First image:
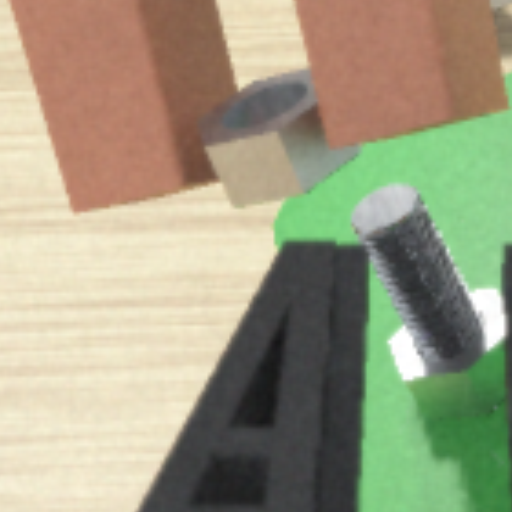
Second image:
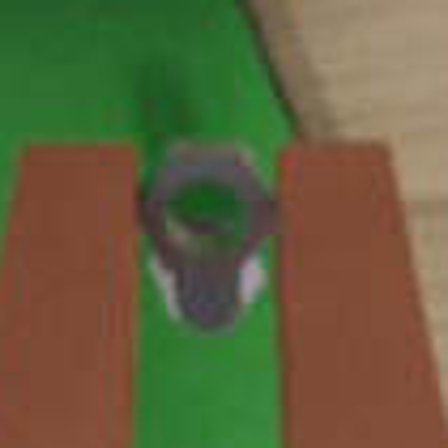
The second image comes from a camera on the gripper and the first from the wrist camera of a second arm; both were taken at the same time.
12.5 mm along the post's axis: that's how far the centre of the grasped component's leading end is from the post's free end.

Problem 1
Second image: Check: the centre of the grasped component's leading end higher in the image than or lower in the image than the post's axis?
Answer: Higher
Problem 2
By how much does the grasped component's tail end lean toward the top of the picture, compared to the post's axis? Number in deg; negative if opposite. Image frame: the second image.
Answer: -8.9
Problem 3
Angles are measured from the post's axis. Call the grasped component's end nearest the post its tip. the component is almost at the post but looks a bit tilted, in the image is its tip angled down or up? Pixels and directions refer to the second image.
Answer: its tip is angled up.
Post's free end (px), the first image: (383, 206)
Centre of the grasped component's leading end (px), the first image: (292, 169)
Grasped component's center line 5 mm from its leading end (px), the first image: (264, 106)
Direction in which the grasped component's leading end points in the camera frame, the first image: [0.36, 0.82, 0.44]
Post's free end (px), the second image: (209, 301)
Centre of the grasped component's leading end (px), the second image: (204, 196)
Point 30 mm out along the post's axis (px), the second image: (212, 392)
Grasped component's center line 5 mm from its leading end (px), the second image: (204, 216)
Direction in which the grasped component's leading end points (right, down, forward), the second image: [0.00, -0.25, 0.97]
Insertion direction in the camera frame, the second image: [-0.01, -0.09, 1.00]
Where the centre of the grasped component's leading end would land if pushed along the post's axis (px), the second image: (203, 174)
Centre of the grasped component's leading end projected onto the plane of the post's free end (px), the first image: (365, 301)
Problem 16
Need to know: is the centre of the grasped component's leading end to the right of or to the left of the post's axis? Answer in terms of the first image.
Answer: Left
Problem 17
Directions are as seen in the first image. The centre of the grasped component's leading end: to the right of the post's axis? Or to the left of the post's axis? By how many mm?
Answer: Left, 4.5 mm
